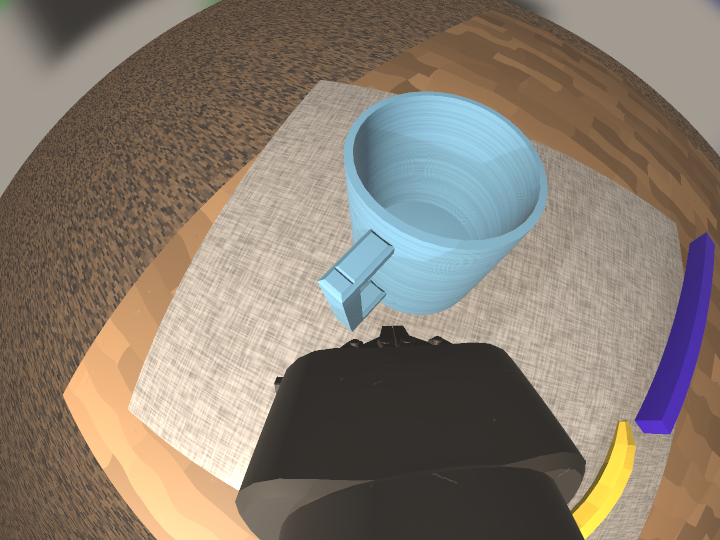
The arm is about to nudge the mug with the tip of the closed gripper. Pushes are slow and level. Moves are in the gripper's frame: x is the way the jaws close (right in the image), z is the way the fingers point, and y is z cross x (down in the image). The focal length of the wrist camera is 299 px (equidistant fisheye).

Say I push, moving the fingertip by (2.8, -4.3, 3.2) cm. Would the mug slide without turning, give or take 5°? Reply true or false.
false

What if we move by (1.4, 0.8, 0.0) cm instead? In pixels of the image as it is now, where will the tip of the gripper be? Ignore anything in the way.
(416, 350)
